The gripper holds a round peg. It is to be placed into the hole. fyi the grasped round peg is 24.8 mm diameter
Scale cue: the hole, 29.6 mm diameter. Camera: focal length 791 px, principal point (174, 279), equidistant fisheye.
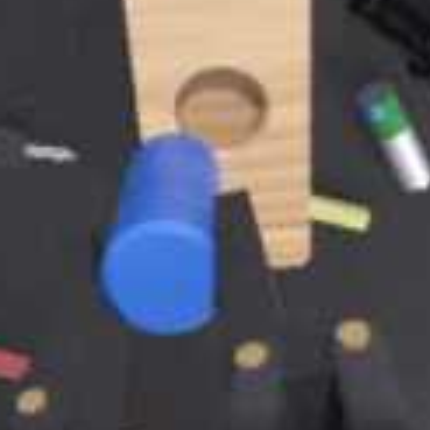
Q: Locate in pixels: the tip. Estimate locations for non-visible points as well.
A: (175, 175)

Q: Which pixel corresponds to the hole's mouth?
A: (219, 113)

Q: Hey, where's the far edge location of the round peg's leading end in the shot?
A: (177, 211)

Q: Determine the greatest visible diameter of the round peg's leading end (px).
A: 77 px

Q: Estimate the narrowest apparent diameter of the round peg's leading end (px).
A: 73 px

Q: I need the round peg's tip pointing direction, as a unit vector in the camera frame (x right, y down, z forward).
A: [0.03, -0.43, 0.90]

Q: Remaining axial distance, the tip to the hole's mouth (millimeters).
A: Hard to tell from this far: probably 27 to 53 mm. A closer look would help.

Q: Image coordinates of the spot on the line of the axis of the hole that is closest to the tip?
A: (226, 183)

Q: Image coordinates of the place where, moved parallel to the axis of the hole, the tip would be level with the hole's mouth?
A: (175, 106)

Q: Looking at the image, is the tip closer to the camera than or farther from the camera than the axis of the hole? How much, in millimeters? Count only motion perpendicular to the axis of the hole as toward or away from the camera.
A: Closer, 3 mm

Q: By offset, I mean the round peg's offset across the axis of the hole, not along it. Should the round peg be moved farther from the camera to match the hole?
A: Yes

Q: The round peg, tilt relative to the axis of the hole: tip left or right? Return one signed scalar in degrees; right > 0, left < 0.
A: 1

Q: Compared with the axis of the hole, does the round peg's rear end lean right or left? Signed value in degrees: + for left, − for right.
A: 1

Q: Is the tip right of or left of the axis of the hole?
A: Left

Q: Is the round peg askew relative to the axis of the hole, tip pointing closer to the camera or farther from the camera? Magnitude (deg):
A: Farther, 13°

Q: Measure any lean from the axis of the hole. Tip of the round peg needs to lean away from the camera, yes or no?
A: No
